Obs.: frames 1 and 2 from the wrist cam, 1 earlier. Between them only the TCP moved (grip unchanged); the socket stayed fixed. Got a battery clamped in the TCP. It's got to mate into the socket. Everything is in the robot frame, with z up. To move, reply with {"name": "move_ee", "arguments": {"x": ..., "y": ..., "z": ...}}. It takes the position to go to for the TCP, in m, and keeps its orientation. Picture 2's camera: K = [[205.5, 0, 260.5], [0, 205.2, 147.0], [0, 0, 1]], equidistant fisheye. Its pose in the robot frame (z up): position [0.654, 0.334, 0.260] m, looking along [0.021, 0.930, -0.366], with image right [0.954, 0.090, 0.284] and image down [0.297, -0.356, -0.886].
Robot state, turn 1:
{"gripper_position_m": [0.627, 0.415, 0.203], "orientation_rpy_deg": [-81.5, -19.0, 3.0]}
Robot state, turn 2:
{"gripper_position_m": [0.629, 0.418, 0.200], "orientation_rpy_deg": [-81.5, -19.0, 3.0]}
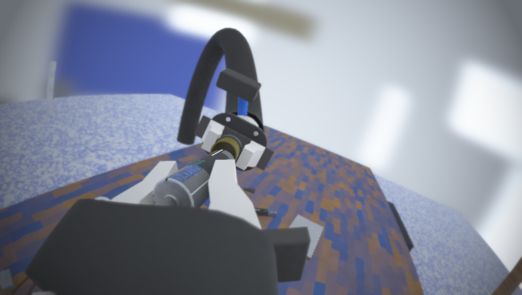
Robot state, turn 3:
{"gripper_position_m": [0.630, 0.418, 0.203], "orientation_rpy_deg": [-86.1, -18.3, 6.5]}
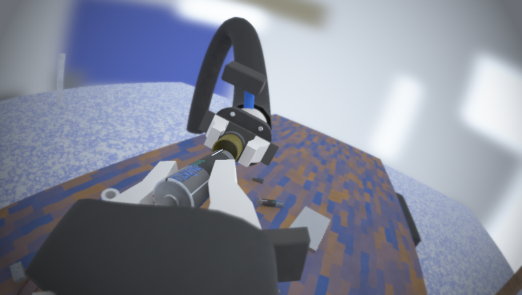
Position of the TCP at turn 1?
[0.627, 0.415, 0.203]
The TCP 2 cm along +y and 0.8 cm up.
{"name": "move_ee", "arguments": {"x": 0.630, "y": 0.438, "z": 0.211}}
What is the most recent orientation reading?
[-86.1, -18.3, 6.5]
